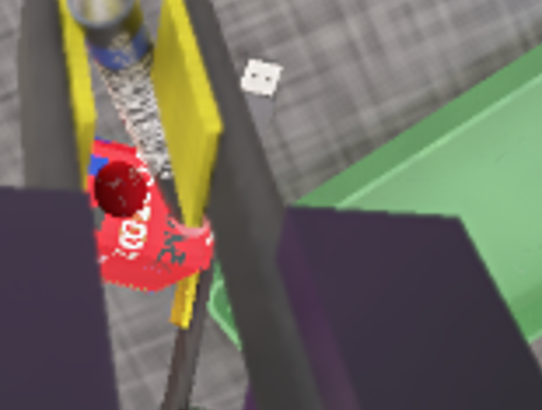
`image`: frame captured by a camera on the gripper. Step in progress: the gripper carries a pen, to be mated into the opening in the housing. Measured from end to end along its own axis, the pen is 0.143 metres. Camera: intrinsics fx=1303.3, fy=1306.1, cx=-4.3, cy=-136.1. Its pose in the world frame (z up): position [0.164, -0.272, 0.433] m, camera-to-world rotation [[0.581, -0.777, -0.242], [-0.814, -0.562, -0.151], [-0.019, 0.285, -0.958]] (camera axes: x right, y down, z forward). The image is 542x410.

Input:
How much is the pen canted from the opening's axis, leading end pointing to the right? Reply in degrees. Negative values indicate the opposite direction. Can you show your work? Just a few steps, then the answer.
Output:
Leading end at (191, 219)
50 mm back along its center line: (169, 165)
If it were straight, that would be at (278, 166)
The difference has a component of 103.4 px to the left
At about 6.15 px/mm, that's 103.4 / 6.15 = 16.8 mm
Its rear end leans asin(16.8 / 50) = 20° that way, so its leading end points to the right
Final answer: 20
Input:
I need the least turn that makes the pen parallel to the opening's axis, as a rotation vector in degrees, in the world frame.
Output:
[12, 8, -13]
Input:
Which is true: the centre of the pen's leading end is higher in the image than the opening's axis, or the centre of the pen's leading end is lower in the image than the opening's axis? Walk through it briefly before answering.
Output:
Leading end at (191, 219), opening at (120, 189)
Gap along the axis ≈ 40.4 mm
Pushed straight in, it lands at (141, 249)
Its miss has a component of 59.6 px toward the bottom of the picture
Scale that way ≈ 4.63 px/mm
Offset = 59.6 / 4.63 = 12.9 mm
Final answer: lower
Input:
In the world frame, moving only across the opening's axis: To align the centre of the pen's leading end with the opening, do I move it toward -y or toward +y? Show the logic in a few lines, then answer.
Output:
Move to the right ≈ -4.2 mm, along [0.50, -0.86, -0.12]
Move toward the bottom of the picture ≈ -12.9 mm, along [-0.61, -0.45, 0.66]
y: -4.2 × -0.86 + -12.9 × -0.45 = 9.4 mm
Final answer: +y
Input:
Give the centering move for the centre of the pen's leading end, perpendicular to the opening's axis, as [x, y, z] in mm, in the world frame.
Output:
[5.7, 9.4, -7.9]
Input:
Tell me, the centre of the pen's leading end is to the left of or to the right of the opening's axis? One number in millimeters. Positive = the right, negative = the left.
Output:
4.2
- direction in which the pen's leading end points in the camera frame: [0.20, 0.41, 0.89]
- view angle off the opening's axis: 17°
